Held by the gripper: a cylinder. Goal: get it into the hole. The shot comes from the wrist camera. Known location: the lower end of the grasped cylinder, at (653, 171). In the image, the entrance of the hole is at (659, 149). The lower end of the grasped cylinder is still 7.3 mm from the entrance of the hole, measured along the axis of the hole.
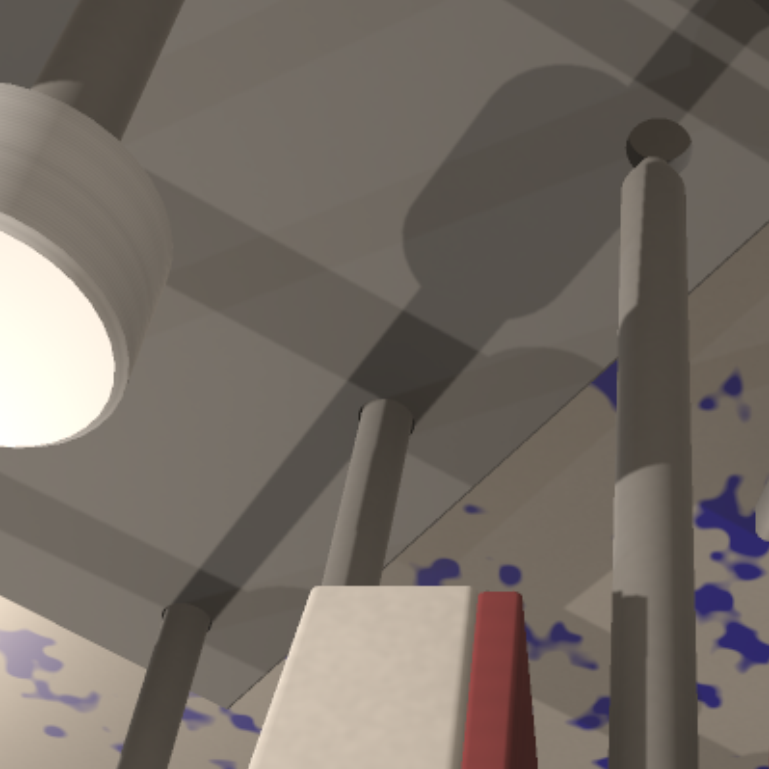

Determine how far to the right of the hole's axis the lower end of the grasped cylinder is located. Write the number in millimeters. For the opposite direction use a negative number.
0

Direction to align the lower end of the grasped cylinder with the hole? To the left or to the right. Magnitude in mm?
0 mm

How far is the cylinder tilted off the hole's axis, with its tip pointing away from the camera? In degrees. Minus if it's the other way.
0.6

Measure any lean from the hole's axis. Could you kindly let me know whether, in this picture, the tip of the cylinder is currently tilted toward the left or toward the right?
The tip is tilted toward the left.

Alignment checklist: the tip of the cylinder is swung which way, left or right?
left

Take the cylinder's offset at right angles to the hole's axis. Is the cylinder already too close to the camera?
Yes
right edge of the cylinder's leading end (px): (669, 172)
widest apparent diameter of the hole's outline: 67 px
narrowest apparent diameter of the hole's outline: 60 px
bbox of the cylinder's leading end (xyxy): [637, 156, 669, 185]
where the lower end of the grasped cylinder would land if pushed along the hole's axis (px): (656, 118)
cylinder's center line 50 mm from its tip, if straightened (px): (619, 690)
